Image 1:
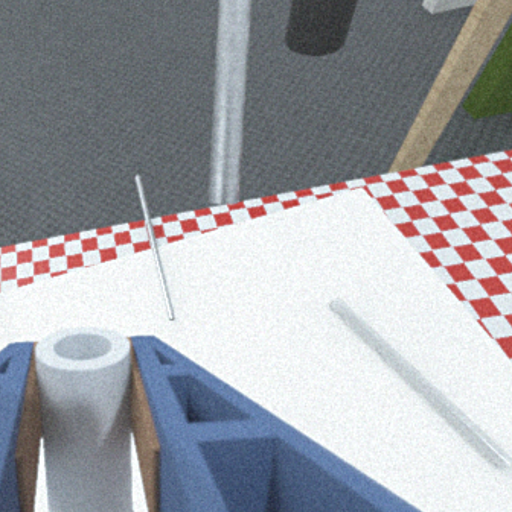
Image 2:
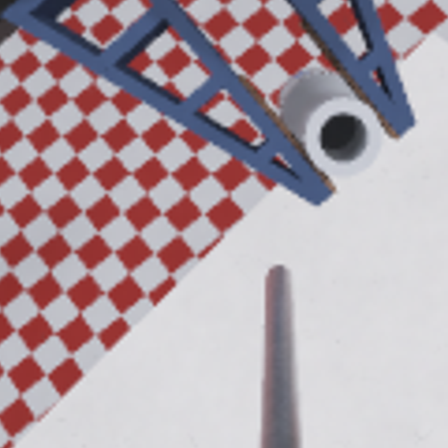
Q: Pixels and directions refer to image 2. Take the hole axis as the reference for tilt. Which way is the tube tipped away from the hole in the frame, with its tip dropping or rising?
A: rising
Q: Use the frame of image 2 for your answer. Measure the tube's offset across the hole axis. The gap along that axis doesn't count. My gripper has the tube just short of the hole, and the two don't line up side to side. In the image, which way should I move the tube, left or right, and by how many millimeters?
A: Right, 13.6 mm
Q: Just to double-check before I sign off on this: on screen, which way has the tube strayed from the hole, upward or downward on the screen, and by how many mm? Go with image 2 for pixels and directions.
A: Downward, 24.4 mm
